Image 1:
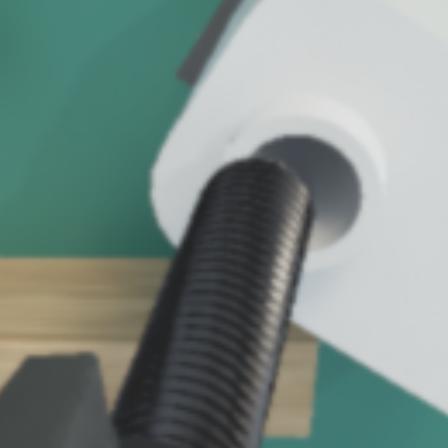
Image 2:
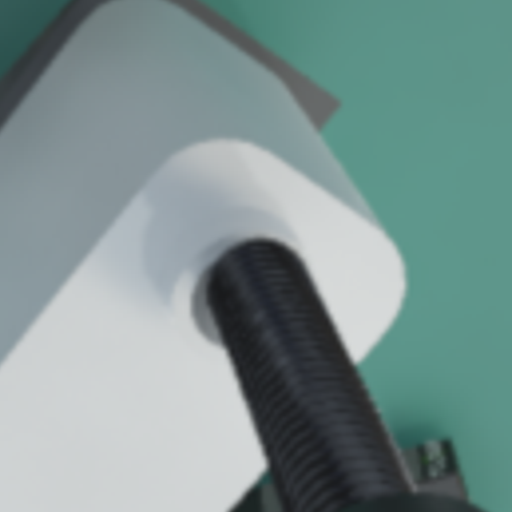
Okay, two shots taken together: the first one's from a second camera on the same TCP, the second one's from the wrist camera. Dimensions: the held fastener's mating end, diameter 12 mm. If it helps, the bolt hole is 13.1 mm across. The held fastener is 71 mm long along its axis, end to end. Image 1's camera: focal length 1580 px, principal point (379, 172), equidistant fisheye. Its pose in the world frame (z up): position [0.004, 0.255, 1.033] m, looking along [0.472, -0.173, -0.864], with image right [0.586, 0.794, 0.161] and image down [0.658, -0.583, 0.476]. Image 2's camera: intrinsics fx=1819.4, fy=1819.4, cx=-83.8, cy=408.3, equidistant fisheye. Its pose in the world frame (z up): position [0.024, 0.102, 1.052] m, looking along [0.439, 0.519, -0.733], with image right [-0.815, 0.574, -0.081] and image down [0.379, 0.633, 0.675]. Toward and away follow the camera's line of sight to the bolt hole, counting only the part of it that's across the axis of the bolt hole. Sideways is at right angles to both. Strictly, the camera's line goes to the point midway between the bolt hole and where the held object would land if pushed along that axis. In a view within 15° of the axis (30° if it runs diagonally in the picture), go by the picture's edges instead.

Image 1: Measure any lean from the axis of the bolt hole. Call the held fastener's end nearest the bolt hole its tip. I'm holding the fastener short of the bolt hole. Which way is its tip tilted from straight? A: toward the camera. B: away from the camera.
A

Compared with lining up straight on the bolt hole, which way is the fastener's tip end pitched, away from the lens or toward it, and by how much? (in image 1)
Toward the lens, 2°

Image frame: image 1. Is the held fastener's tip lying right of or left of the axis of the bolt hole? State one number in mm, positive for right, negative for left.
-3.7

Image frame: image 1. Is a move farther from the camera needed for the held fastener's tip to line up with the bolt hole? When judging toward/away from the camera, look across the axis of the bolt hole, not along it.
no

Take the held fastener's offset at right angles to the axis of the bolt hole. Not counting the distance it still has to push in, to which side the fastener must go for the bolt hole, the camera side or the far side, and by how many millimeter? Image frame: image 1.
To the camera side, 1.3 mm.
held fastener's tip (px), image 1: (256, 208)
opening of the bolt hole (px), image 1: (298, 194)
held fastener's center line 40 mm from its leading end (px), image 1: (188, 420)
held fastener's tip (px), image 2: (256, 283)
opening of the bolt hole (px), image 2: (247, 300)
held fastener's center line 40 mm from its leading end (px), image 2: (339, 479)
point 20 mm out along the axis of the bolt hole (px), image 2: (290, 389)
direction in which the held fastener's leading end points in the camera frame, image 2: [-0.03, -0.50, 0.87]
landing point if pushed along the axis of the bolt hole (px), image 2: (249, 269)
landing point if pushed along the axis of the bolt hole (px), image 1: (261, 195)
